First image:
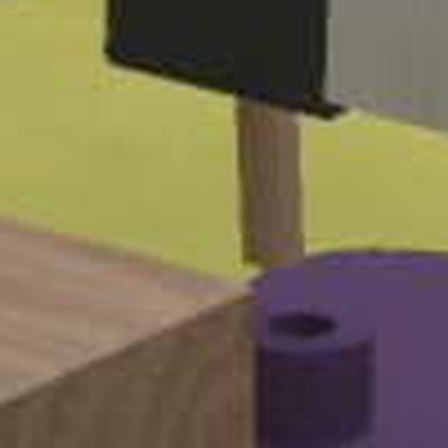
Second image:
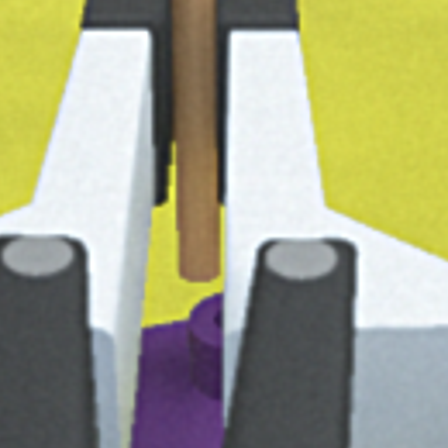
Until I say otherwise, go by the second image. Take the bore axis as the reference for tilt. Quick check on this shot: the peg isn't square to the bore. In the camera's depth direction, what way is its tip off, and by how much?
Toward the camera, 3°
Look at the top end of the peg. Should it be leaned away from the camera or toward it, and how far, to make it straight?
Toward the camera, 3 degrees
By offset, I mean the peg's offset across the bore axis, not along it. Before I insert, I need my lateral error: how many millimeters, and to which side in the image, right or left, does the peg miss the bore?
4 mm, left
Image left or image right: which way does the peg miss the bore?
Image left
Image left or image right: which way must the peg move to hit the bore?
Image right
